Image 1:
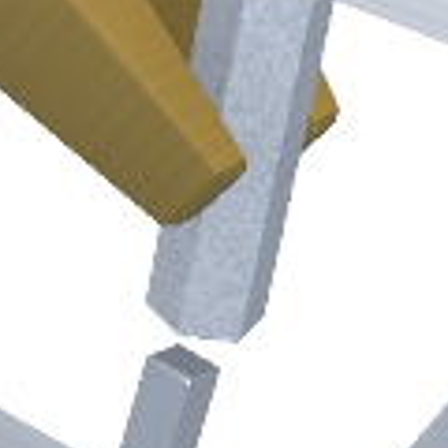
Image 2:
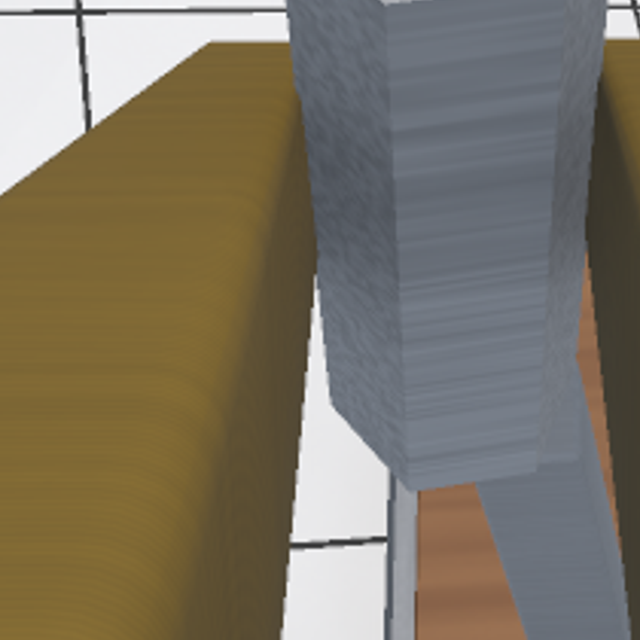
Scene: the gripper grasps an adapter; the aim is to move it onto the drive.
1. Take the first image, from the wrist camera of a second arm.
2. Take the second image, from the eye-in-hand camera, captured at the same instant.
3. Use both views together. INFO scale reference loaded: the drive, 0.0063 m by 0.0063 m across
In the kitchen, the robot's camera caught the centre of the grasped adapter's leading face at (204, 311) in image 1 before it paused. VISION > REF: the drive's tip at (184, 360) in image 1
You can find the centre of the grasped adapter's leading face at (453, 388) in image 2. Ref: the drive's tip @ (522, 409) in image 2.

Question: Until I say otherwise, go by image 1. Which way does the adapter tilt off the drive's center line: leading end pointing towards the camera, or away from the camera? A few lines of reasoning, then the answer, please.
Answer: If it were straight, the adapter would be seen about 65° from end-on
It's seen about 58° from end-on
Its tail end leans 65 - 58 = 7° towards the camera, so its leading end points away from the camera
Final answer: away
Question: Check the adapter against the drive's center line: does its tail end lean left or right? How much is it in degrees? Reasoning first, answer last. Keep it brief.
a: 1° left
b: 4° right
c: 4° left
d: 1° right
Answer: Leading end at (204, 311)
30 mm back along its center line: (253, 70)
If it were straight, that would be at (279, 62)
The difference has a component of 21.8 px left
At about 9.68 px/mm, that's 21.8 / 9.68 = 2.3 mm
Its tail end leans asin(2.3 / 30) = 4° that way, so its leading end points right
Final answer: c
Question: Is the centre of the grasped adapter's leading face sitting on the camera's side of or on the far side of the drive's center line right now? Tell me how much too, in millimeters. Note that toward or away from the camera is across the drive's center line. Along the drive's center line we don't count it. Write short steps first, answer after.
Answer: Image 1: leading end at (204, 311), drive at (184, 360)
Image 2: leading end at (453, 388), drive at (522, 409)
Let g be the gap along the axis, d the offset away from image 1's camera, and s the offset to the right in image 1
s ≈ 0.6 mm
In image 1 it looks 5.8 mm out along the axis: 0.9 g + 0.44 d = 5.8
In image 2 it looks -3.3 mm across the axis (right is positive): -0.97 d - 0.26 s = -3.3
Solving: g = 4.9 mm, d = 3.2 mm
Final answer: far side, 3.2 mm
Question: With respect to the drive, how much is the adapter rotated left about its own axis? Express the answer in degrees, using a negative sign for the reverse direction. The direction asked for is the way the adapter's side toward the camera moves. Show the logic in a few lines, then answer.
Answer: Across its leading end, its midline runs from (158, 291) to (251, 331)
Matched to the drive, that would run from (163, 288) to (246, 335)
So it's rolled about 10° right
Final answer: -10
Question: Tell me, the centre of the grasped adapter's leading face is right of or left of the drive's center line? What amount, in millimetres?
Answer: right, 0.6 mm
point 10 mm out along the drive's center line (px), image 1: (208, 280)
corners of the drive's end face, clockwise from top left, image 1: (145, 353), (178, 340), (223, 367), (190, 381)
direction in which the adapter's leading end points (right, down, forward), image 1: [-0.12, 0.88, 0.46]
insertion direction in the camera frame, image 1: [-0.23, 0.91, 0.36]
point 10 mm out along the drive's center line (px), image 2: (498, 319)
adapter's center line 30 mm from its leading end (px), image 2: (450, 49)
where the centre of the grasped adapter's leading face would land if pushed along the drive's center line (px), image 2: (467, 429)
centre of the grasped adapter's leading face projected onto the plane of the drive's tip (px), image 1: (193, 349)
